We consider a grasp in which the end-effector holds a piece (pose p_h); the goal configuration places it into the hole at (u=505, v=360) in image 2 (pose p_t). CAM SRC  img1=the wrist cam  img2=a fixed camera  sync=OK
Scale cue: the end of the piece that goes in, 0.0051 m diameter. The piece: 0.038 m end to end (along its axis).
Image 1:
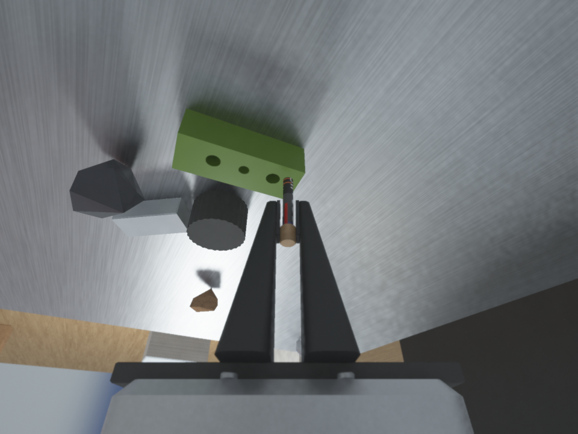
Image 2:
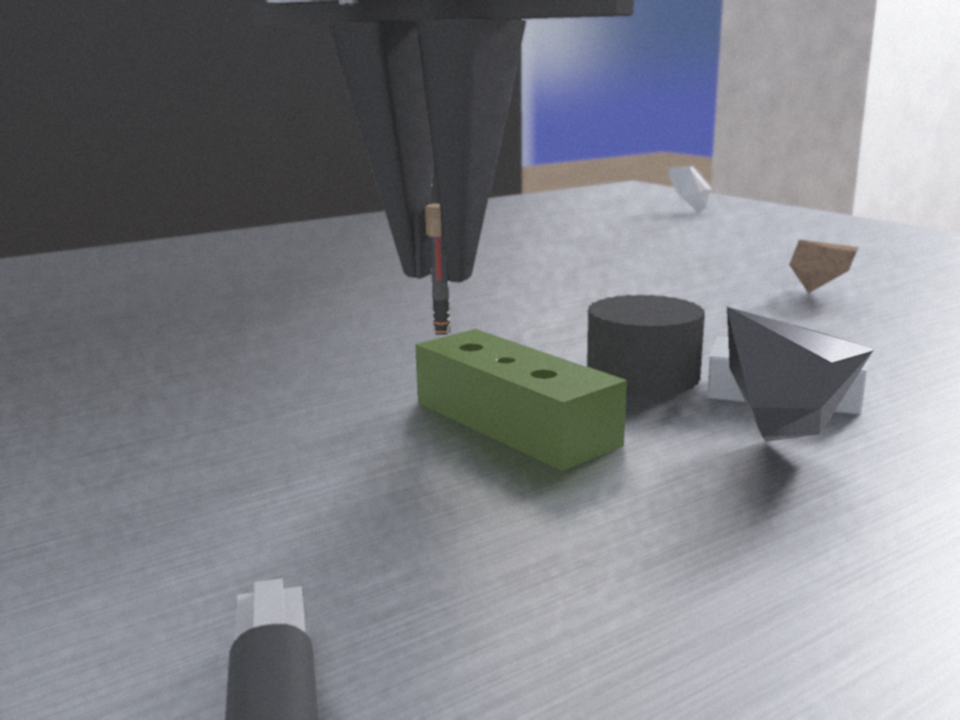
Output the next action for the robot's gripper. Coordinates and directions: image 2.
Shift the piece 18.6 mm to the right and 13.4 mm nearer to the camera. Then push it straight in.
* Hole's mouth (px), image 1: (243,170)
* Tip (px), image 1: (288,180)
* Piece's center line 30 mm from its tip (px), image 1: (287,228)
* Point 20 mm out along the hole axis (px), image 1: (240,199)
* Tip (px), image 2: (441,332)
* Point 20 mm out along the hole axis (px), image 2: (505,292)
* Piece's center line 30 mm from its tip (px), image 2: (438,233)
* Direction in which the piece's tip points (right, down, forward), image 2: [0.02, 0.95, 0.33]
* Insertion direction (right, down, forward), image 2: [0.02, 0.95, 0.33]
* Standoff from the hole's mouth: 4.5 mm
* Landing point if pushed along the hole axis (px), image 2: (442,346)
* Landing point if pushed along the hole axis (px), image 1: (288,174)
